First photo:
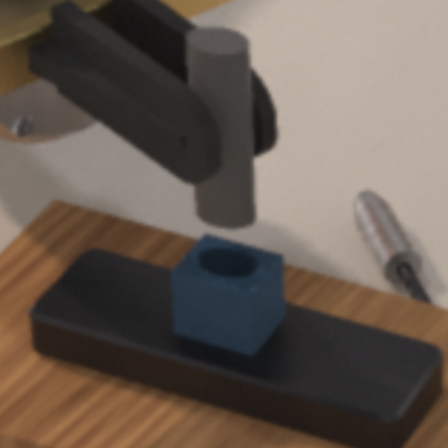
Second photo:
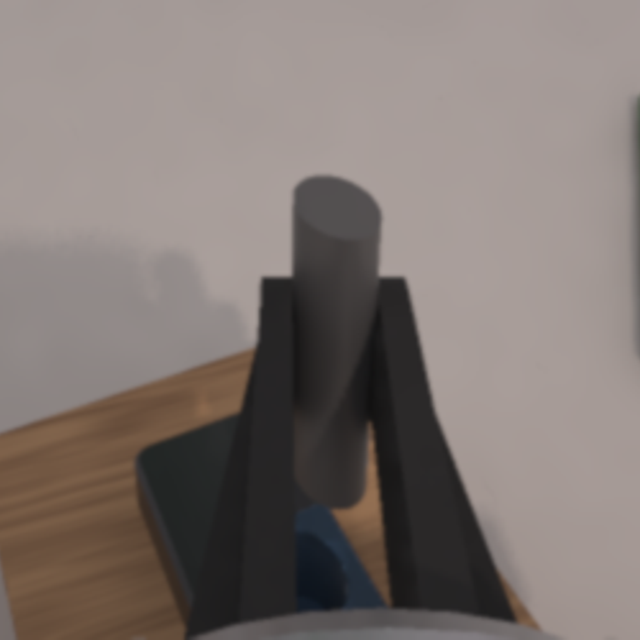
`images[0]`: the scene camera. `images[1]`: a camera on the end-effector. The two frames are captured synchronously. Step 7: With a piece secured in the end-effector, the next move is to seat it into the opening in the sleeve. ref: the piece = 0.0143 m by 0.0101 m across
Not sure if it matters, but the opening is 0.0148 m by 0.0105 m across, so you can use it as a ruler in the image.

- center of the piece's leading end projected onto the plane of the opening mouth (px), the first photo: (228, 275)
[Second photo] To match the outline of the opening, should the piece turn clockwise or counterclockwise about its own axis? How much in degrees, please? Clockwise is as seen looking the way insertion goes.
0°
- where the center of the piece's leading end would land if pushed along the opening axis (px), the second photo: (325, 547)
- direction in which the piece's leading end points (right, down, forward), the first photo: [-0.03, 0.85, 0.53]
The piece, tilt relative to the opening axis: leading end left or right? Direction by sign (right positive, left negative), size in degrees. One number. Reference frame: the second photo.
0
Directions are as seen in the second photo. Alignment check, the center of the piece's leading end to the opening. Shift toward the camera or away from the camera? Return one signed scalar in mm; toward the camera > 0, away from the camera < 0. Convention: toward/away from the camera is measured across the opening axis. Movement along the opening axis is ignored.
4.3
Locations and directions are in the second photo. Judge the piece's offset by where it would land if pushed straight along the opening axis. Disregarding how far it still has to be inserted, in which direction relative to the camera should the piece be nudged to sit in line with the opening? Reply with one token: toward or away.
toward
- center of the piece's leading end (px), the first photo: (225, 214)
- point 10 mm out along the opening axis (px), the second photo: (309, 526)
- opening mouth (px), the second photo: (308, 573)
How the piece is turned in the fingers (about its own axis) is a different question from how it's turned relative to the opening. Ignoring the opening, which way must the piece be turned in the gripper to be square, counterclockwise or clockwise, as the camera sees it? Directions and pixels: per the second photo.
It must be turned clockwise in the gripper.
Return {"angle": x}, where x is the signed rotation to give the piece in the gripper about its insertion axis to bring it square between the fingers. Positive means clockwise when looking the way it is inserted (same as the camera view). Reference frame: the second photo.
{"angle": 25}
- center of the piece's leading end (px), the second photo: (328, 468)
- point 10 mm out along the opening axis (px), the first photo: (225, 226)
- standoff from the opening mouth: 16.8 mm
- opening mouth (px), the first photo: (227, 261)
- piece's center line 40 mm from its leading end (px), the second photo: (335, 243)
